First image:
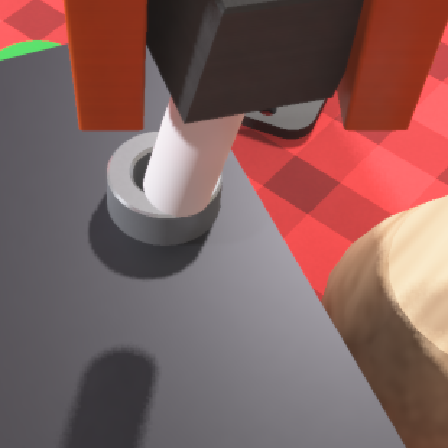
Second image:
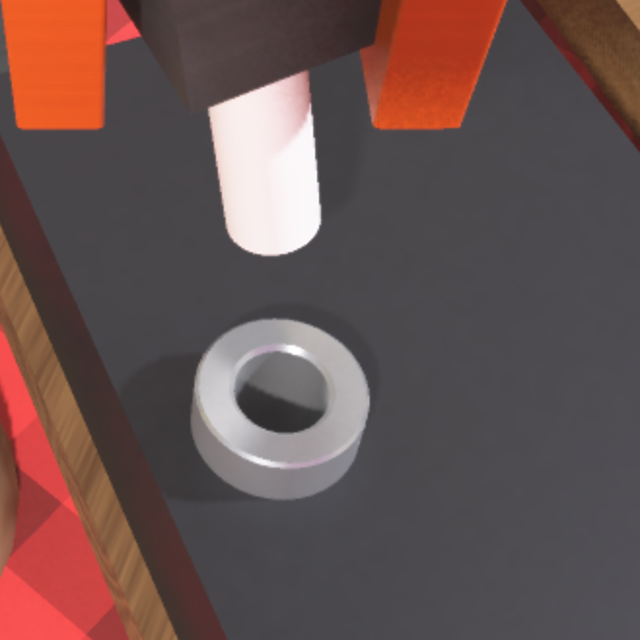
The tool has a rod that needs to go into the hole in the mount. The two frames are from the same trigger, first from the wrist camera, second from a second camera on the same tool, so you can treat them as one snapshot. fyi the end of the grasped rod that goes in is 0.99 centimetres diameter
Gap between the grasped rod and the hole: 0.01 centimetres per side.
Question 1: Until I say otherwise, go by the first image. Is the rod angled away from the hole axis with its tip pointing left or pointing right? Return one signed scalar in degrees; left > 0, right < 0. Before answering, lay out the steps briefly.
Tip at [176, 190]
30 mm back along its center line: [228, 48]
If it were straight, that would be at [185, 33]
The difference has a component of 43.2 px right
At about 8.15 px/mm, that's 43.2 / 8.15 = 5.3 mm
Its rear end leans asin(5.3 / 30) = 10° that way, so its tip points left
Answer: 10
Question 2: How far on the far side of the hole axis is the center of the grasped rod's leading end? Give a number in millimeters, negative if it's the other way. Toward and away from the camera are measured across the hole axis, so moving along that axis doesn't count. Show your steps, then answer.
The first image: tip at [176, 190], hole at [164, 171]
The second image: tip at [273, 221], hole at [282, 388]
Let g be the gap along the axis, d the offset away from the first image's camera, and s the offset to the right in the first image
s ≈ 1.9 mm
In the first image it looks -2.6 mm out along the axis: 0.66 g + 0.75 d - 0.01 s = -2.6
In the second image it looks 16.9 mm out along the axis: 0.53 g - 0.83 d - 0.16 s = 16.9
Solving: g = 11.4 mm, d = -13.5 mm
Answer: -13.5
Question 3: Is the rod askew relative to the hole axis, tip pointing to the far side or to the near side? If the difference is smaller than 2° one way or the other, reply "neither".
far side
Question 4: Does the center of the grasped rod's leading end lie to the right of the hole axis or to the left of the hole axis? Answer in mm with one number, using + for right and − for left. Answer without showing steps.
1.9
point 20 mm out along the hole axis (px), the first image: [168, 80]
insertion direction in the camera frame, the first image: [0.01, 0.67, 0.74]
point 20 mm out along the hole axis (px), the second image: [304, 279]
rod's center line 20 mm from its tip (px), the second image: [257, 86]
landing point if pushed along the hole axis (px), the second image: [262, 284]
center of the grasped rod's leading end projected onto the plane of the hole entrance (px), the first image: [173, 239]
